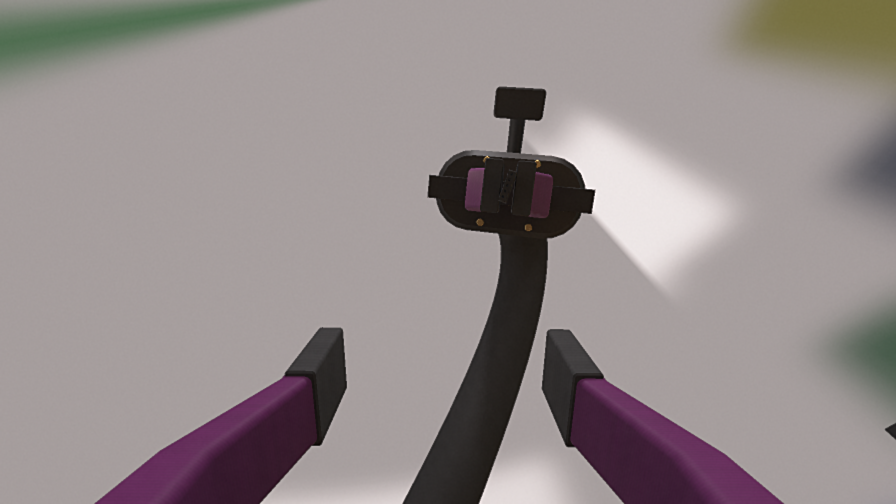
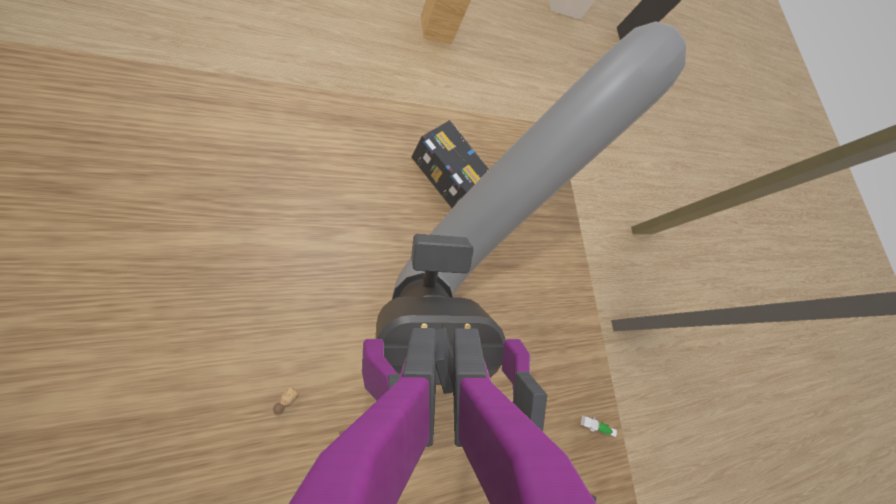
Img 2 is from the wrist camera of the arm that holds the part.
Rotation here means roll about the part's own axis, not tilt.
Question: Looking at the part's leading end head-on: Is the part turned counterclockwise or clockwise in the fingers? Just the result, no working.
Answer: clockwise
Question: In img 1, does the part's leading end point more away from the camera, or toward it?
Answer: toward
